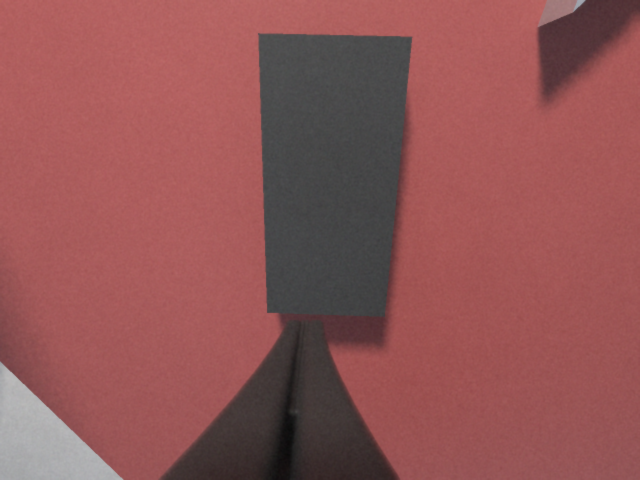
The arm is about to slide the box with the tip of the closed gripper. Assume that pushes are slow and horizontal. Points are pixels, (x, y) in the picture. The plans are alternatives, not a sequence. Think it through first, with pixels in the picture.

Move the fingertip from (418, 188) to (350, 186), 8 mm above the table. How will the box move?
Center of mass: (329, 188)
Looking along the push, its line passes 1 mm right of the center of mass.
That leaves almost no lever to turn it.
Answer: It slides along with almost no turn.

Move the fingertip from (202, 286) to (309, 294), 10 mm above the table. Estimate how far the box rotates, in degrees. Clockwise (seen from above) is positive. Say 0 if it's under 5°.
Center of mass: (329, 188)
Looking along the push, its line passes 79 mm right of the center of mass.
Pushing on the right turns it counterclockwise.
Answer: -17

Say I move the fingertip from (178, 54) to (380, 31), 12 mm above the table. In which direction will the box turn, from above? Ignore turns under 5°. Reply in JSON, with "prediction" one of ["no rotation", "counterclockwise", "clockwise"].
Center of mass: (329, 188)
Looking along the push, its line passes 84 mm left of the center of mass.
Pushing on the left turns it clockwise.
Answer: {"prediction": "clockwise"}

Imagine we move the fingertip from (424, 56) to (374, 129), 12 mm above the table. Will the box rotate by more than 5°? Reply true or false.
Center of mass: (329, 188)
Looking along the push, its line passes 3 mm left of the center of mass.
The fingertip meets that side 58° from head-on, so it slides along it, and the force ends up right of the center of mass.
That turns it counterclockwise.
Answer: true

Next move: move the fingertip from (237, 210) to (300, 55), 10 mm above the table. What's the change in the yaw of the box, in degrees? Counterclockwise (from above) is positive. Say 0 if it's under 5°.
Center of mass: (329, 188)
Looking along the push, its line passes 48 mm left of the center of mass.
Pushing on the left turns it clockwise.
Answer: -14

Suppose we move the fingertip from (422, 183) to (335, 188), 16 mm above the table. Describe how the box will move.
Center of mass: (329, 188)
The line of the push goes through the center of mass.
That leaves almost no lever to turn it.
Answer: It slides along with almost no turn.
